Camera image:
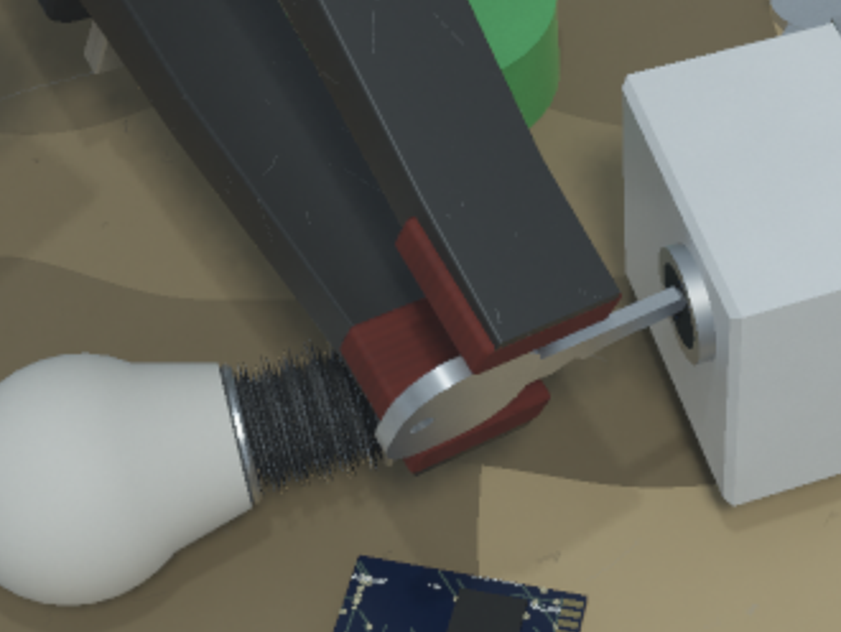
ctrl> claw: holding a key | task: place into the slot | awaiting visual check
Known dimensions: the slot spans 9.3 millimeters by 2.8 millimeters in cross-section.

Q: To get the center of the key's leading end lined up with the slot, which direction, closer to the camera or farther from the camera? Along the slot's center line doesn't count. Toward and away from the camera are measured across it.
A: farther
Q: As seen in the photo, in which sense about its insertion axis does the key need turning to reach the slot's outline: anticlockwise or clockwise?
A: anticlockwise
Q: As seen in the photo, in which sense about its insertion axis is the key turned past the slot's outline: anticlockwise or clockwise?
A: clockwise
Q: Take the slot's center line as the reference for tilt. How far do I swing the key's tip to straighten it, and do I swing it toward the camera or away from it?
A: 22°, toward the camera
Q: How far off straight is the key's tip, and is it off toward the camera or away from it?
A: 22°, away from the camera
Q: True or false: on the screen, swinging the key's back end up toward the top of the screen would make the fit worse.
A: False
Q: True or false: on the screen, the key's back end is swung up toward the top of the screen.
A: False
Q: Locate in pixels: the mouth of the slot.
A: (678, 305)
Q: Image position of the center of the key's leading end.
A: (680, 300)
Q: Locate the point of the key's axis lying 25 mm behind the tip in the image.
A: (560, 352)
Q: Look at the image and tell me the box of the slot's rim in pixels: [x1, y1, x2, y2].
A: [675, 282, 681, 329]
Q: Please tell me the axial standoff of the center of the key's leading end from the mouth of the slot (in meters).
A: 0.0008
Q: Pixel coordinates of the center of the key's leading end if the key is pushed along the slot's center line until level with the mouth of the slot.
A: (685, 298)
